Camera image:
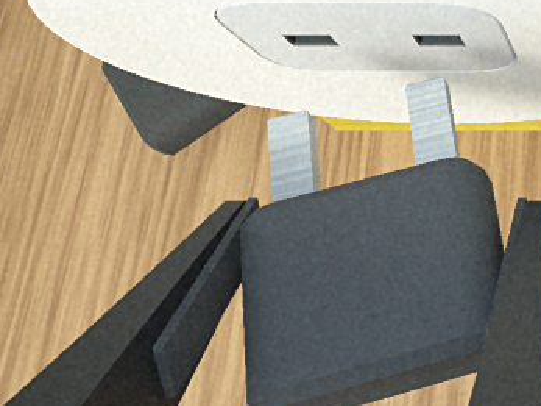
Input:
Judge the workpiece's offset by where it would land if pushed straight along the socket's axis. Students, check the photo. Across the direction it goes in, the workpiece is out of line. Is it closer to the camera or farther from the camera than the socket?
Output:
Closer

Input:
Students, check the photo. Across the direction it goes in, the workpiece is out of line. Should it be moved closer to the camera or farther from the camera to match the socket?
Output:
Farther

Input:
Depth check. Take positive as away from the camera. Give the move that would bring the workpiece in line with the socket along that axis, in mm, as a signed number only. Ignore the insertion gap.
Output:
+3.4

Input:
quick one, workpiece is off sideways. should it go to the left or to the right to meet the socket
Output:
to the right

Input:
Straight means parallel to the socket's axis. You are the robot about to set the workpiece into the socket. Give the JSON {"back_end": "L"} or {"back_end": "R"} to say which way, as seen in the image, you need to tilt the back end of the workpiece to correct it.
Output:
{"back_end": "L"}

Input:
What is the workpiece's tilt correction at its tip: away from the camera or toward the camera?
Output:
The tip needs 11° toward the camera.

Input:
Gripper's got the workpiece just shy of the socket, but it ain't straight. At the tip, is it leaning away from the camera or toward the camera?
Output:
Away

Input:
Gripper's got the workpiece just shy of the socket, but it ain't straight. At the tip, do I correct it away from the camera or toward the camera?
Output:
Toward
